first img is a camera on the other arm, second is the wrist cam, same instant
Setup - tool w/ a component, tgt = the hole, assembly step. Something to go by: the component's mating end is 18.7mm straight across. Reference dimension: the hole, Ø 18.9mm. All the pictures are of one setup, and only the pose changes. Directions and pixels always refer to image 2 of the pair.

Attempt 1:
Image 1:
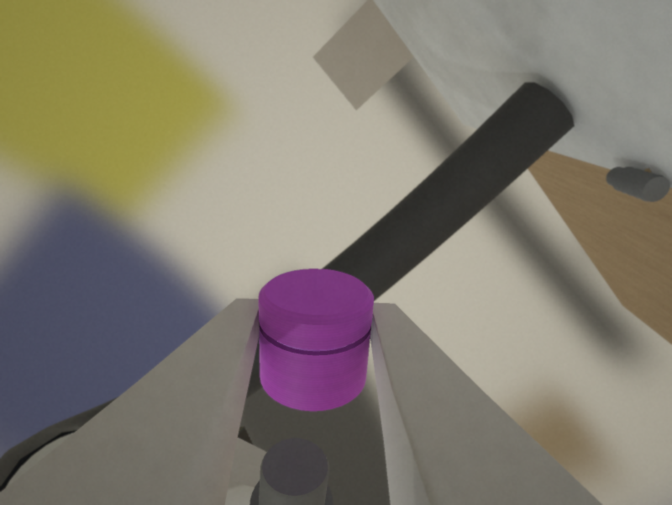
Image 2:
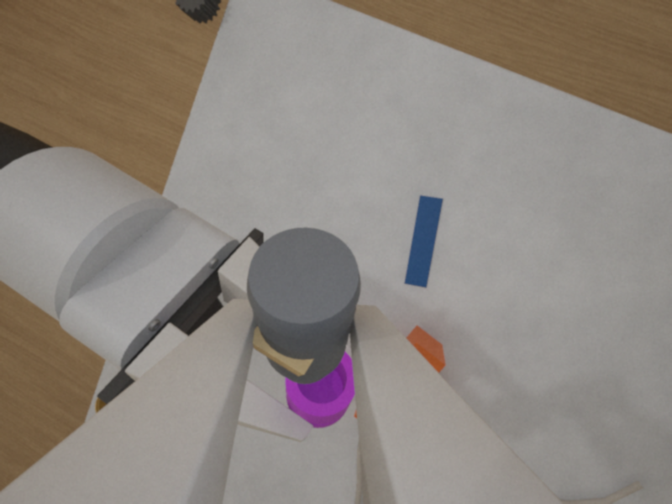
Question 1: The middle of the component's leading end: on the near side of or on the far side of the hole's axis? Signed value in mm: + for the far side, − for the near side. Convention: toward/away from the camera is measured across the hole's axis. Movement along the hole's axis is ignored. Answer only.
-1.5
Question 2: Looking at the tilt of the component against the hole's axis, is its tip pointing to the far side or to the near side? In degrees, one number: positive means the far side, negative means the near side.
3
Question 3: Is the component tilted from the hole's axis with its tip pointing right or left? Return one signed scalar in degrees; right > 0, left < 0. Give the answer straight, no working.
1
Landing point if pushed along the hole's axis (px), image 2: (303, 378)

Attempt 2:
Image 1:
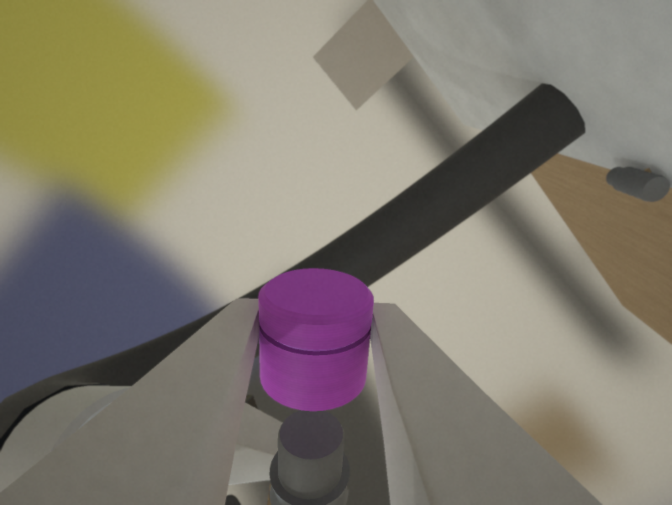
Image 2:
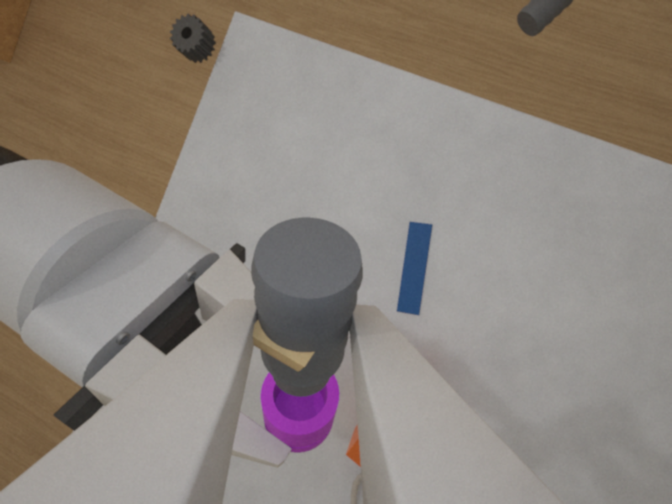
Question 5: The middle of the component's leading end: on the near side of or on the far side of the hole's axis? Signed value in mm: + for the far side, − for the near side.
0.0
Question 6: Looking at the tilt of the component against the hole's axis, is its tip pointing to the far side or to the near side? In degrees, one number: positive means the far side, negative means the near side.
0
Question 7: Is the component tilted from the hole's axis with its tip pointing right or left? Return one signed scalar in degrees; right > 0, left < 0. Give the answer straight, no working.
0
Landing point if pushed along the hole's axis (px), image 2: (300, 392)

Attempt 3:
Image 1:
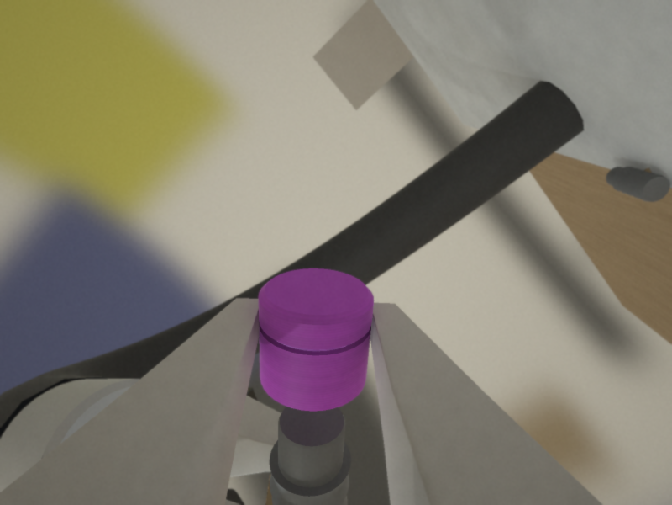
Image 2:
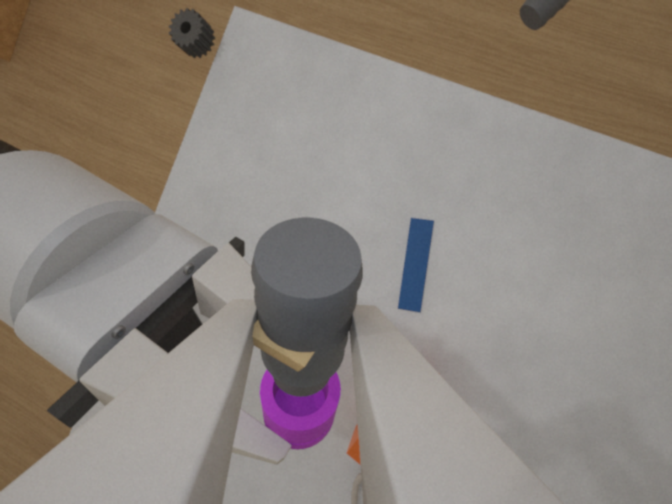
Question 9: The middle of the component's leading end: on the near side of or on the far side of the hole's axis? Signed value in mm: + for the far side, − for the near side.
0.0
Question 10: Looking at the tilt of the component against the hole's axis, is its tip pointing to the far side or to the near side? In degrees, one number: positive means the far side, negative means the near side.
0
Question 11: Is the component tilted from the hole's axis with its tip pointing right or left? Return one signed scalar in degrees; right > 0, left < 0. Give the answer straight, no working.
0
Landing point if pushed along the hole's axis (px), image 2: (300, 387)
